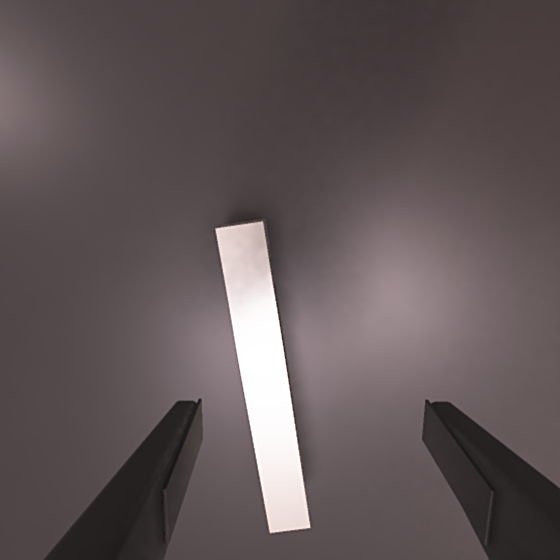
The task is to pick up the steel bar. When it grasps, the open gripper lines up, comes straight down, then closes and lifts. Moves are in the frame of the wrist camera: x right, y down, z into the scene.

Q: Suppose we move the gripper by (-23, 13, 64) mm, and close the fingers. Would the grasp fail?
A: No
